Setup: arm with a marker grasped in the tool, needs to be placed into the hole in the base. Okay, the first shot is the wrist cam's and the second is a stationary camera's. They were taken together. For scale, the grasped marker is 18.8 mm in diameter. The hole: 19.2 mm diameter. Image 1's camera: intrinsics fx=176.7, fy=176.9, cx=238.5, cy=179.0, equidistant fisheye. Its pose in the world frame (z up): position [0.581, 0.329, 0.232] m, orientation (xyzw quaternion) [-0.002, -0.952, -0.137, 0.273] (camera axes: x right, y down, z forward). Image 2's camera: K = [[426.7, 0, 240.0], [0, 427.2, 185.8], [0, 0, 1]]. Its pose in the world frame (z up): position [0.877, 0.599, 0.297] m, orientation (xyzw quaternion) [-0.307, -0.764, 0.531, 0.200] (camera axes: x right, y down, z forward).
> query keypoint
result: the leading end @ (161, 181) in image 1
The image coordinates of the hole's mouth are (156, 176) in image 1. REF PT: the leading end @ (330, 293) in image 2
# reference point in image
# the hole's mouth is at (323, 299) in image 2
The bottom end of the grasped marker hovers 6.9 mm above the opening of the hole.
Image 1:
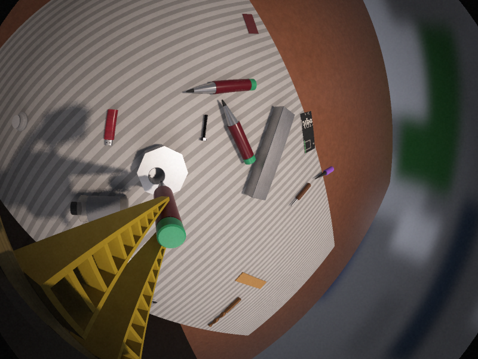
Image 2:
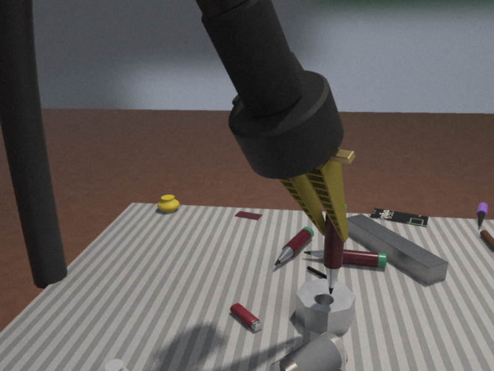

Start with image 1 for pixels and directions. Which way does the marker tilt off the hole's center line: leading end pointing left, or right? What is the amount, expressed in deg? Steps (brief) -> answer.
Leading end at (161, 181)
50 mm back along its center line: (164, 200)
If it were straight, that would be at (168, 197)
The difference has a component of 5.3 px left
At about 1.11 px/mm, that's 5.3 / 1.11 = 4.8 mm
Its tail end leans asin(4.8 / 50) = 6° that way, so its leading end points right
Final answer: 6° right
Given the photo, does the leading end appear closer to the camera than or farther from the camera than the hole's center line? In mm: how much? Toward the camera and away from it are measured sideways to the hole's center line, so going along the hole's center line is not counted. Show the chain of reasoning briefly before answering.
Image 1: leading end at (161, 181), hole at (156, 176)
Image 2: leading end at (330, 293), hole at (323, 299)
Let g be the gap along the axis, d the offset away from image 1's camera, and s the offset to the right in image 1
s ≈ 2.3 mm
In image 1 it looks 7.7 mm out along the axis: 0.26 g + 0.96 d - 0.02 s = 7.7
In image 2 it looks 6.0 mm out along the axis: 0.82 g - 0.15 d + 0.56 s = 6.0
Solving: g = 6.9 mm, d = 6.2 mm
Final answer: 6.2 mm farther
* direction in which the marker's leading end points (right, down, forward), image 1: [-0.45, -0.32, 0.84]
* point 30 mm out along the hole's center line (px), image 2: (325, 274)
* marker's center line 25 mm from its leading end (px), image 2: (331, 274)
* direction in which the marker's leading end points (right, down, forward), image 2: [0.04, 0.90, 0.44]
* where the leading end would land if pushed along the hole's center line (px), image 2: (330, 299)
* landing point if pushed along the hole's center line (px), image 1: (160, 180)
